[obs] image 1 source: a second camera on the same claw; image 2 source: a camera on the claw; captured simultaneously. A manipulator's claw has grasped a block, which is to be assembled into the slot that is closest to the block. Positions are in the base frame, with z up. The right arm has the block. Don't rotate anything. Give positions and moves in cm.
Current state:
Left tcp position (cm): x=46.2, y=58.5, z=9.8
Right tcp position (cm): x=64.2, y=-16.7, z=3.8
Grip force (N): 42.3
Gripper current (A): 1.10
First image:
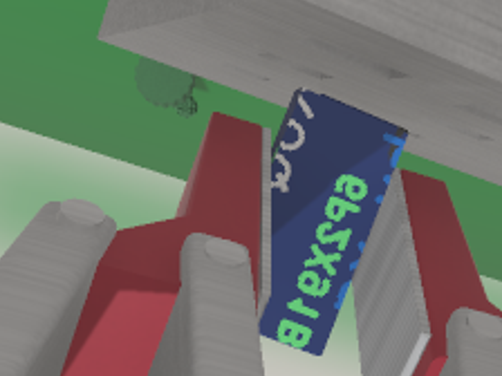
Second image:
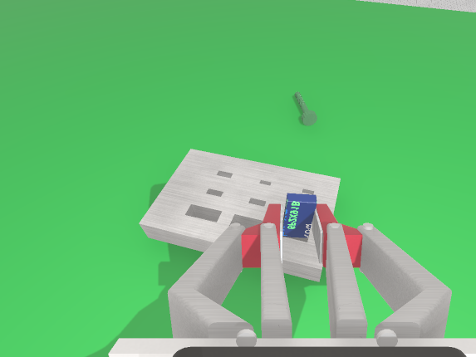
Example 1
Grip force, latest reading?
42.3 N
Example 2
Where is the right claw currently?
x=64.2, y=-16.7, z=3.8
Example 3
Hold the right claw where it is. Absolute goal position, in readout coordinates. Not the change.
x=64.2, y=-16.7, z=3.8
